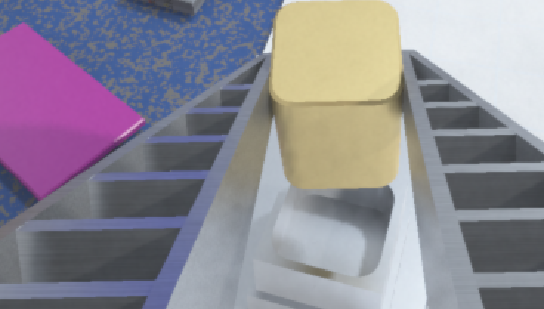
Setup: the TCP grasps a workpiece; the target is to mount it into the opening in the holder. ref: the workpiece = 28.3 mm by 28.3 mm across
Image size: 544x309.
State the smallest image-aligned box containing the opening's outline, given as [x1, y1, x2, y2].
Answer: [264, 159, 398, 282]

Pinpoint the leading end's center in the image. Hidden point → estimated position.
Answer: (341, 137)

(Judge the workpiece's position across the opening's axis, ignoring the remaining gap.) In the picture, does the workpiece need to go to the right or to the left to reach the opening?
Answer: It needs to go to the left.

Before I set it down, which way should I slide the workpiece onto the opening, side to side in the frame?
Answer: Left

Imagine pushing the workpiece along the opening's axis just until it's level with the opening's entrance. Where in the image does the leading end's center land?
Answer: (338, 201)

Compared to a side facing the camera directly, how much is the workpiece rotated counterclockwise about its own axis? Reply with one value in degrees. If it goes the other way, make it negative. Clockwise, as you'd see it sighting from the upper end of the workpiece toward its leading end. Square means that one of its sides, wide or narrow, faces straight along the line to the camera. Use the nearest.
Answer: -2.6

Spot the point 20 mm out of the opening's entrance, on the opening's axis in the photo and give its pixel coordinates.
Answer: (336, 174)

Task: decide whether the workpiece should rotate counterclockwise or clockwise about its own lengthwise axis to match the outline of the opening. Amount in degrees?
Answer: Clockwise, 15.5 degrees

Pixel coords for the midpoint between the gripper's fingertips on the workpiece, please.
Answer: (338, 67)

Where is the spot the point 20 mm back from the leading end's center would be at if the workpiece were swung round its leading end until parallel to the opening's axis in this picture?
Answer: (343, 85)

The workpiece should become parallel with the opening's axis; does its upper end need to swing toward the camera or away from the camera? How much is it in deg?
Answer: Away, 6.9 degrees

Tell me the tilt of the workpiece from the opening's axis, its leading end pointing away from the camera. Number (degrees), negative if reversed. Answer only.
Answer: 6.9

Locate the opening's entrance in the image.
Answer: (334, 217)

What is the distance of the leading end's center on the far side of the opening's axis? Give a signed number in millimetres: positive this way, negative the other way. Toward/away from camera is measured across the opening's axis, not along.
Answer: 4.8

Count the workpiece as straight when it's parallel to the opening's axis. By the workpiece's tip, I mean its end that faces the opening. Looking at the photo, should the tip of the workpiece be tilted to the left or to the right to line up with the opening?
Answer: To the left.

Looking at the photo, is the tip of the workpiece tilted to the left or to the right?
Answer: To the right.
